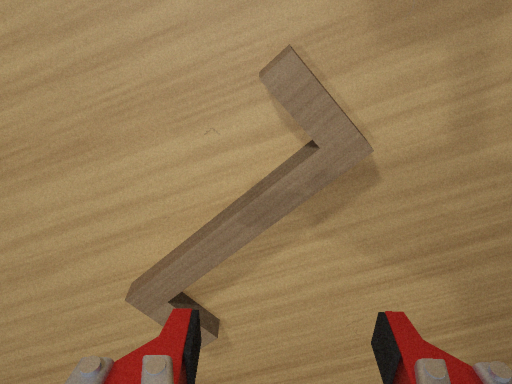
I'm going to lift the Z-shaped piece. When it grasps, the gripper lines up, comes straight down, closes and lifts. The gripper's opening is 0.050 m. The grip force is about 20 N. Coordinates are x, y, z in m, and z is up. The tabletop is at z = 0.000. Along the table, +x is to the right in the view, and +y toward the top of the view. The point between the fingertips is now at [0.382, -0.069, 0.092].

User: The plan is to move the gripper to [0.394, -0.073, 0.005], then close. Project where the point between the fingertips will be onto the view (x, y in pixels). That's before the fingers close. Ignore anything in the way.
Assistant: [298, 190]

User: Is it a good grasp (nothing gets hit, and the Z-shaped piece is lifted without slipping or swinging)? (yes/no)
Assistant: no

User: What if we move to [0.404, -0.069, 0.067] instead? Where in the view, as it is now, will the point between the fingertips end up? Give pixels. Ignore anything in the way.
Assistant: [344, 268]

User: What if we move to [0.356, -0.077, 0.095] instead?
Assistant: [197, 351]

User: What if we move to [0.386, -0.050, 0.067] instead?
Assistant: [297, 219]

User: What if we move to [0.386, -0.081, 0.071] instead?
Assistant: [292, 300]

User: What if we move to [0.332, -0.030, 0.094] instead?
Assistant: [79, 213]
